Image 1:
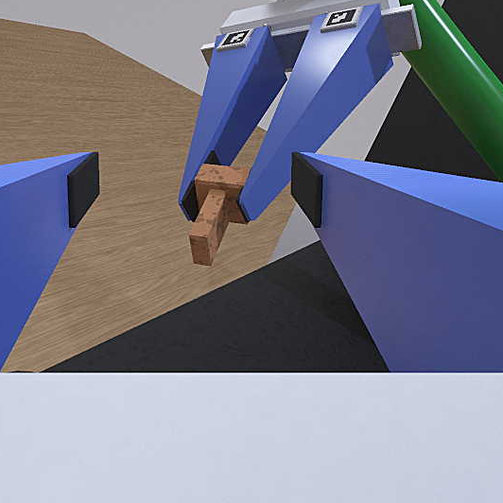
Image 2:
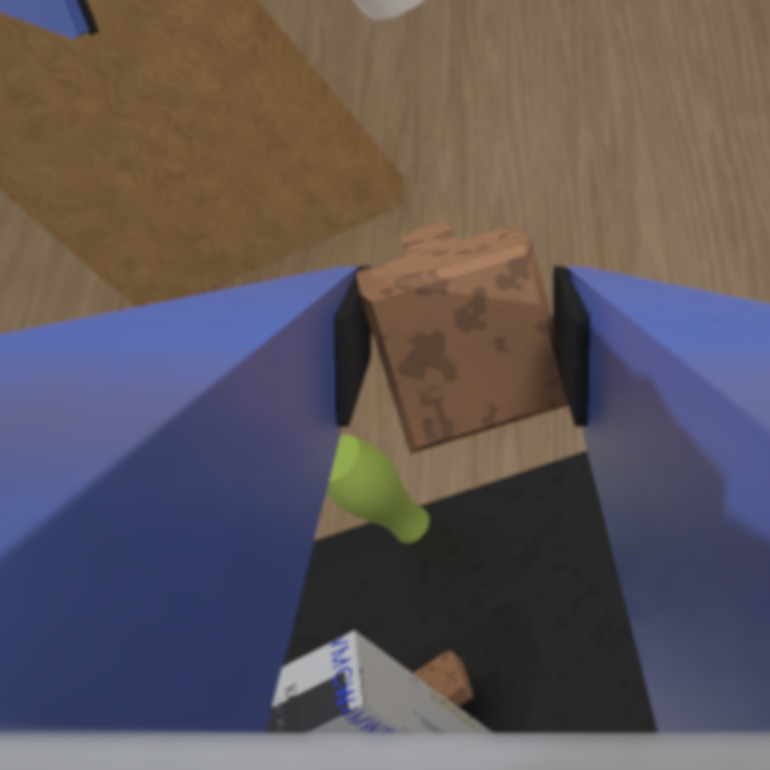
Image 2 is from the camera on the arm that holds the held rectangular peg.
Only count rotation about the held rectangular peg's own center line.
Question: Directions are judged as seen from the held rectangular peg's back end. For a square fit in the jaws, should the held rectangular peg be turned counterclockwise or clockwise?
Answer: clockwise
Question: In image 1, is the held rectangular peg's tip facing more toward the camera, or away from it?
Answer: toward
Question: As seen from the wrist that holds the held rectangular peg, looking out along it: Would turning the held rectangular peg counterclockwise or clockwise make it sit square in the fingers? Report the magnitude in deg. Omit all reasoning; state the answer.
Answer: clockwise, 15 degrees
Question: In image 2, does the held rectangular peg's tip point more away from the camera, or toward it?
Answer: away
